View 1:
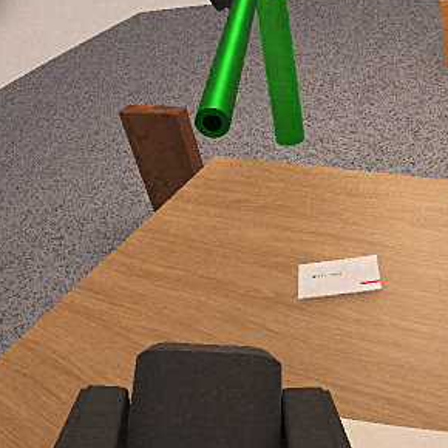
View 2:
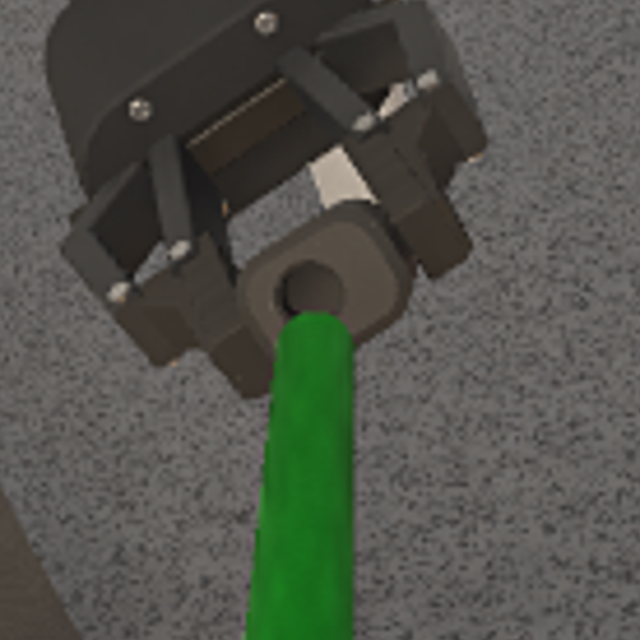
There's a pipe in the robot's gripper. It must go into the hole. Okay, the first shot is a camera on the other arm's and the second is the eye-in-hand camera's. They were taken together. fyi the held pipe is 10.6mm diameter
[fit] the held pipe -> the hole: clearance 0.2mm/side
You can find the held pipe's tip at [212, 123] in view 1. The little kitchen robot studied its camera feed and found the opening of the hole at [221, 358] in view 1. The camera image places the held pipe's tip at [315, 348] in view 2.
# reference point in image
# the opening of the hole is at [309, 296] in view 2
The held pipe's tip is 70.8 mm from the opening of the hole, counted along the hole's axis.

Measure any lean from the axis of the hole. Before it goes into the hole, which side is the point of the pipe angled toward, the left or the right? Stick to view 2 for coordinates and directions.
It's angled toward the left.
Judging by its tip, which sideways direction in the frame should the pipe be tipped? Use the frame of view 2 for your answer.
Right
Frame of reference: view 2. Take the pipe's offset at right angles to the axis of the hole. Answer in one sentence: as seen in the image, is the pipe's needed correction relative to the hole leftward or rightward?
Its needed correction is leftward.
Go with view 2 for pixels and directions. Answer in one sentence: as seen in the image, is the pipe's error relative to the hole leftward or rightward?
Its error is rightward.
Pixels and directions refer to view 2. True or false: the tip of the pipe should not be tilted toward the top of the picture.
True
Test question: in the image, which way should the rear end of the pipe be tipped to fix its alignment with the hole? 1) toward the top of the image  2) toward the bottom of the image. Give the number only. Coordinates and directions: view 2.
1
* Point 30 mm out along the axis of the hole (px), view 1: [228, 240]
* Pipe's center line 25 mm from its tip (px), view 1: [223, 81]
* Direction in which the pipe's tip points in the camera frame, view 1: [-0.14, 0.60, -0.79]
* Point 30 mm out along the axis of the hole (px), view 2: [291, 318]
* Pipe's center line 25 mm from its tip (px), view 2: [311, 424]
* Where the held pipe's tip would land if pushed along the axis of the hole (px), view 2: [351, 289]
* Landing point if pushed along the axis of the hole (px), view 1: [189, 361]
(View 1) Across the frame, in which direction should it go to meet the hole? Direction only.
right
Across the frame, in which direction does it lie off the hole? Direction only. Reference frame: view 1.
left
